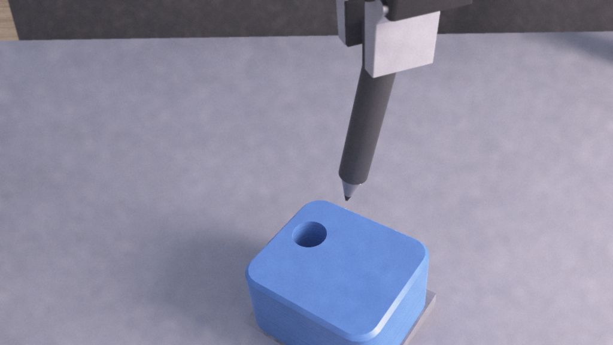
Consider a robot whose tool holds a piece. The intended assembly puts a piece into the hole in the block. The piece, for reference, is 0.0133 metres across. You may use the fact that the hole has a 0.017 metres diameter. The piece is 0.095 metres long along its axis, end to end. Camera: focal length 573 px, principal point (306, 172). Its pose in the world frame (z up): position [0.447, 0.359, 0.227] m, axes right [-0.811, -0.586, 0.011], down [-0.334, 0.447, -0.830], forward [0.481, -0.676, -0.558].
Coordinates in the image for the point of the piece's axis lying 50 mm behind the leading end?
(366, 118)
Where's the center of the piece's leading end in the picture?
(346, 200)
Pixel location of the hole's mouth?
(309, 234)
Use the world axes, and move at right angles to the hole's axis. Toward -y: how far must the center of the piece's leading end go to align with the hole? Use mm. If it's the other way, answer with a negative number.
-15
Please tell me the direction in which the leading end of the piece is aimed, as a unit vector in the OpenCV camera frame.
[-0.12, 0.70, 0.70]
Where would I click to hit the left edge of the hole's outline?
(292, 235)
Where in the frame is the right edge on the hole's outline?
(326, 232)
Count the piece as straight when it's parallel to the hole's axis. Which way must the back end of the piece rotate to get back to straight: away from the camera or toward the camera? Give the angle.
Away from the camera, 4.0°
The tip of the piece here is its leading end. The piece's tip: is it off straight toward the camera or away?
Away, by 4.0°.
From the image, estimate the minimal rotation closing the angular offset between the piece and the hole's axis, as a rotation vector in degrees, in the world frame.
[-4, 11, -2]
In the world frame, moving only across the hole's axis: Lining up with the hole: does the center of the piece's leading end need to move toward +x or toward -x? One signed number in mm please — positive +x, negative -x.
+13
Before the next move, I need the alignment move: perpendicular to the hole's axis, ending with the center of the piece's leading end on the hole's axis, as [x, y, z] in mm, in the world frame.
[12.7, 14.5, -2.4]
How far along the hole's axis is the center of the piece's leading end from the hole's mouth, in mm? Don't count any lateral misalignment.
17 mm
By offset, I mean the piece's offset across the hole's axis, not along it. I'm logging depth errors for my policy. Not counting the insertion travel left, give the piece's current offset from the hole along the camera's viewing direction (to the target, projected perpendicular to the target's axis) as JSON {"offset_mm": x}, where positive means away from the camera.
{"offset_mm": 4}
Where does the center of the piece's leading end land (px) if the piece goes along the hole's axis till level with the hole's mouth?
(347, 224)
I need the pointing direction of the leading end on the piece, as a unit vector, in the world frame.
[0.20, -0.09, -0.98]
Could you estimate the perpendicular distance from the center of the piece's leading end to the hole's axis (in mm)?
19 mm
